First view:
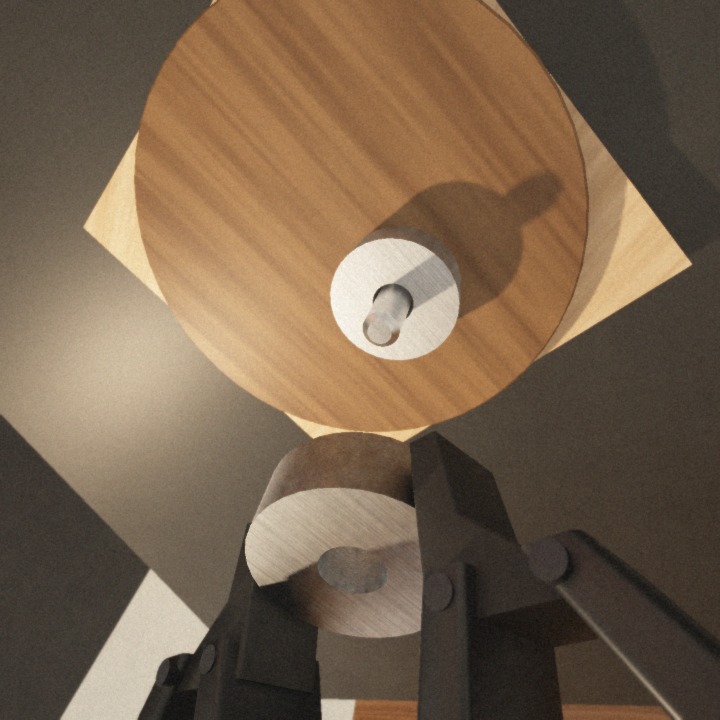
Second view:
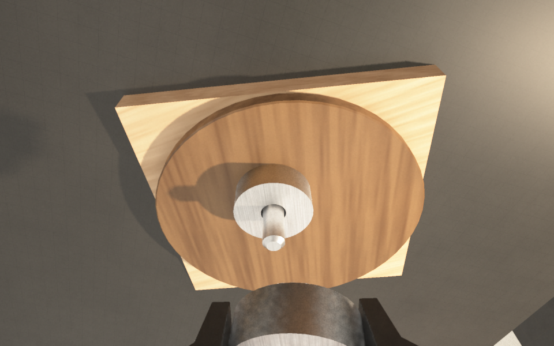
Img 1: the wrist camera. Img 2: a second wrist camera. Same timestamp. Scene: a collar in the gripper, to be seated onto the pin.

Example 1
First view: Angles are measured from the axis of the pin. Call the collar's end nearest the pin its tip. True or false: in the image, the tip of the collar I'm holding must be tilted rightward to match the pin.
True
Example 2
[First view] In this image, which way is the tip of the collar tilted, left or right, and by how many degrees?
Left, 5 degrees
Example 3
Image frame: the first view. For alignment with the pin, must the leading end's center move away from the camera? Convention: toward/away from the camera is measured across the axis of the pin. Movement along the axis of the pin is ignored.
no
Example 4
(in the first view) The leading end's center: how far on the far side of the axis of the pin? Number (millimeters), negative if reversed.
16
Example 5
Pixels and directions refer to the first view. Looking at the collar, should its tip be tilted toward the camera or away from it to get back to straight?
toward
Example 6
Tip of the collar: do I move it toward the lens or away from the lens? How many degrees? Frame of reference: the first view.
Toward the lens, 2°
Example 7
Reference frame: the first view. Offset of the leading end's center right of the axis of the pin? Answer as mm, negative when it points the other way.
11
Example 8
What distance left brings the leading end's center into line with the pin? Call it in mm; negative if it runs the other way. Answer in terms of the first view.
11
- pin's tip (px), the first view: [379, 332]
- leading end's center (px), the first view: [363, 508]
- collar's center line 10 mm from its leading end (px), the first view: [356, 547]
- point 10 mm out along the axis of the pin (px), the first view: [371, 350]
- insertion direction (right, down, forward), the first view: [0.23, -0.49, 0.84]
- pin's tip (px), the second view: [273, 246]
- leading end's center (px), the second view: [296, 321]
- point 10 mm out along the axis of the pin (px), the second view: [273, 264]
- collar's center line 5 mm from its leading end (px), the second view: [296, 336]
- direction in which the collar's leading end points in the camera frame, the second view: [0.07, -0.58, 0.81]
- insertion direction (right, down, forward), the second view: [-0.02, -0.62, 0.79]
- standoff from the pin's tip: 44 mm
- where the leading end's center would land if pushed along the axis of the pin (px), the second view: [290, 218]
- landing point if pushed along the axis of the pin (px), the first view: [398, 391]
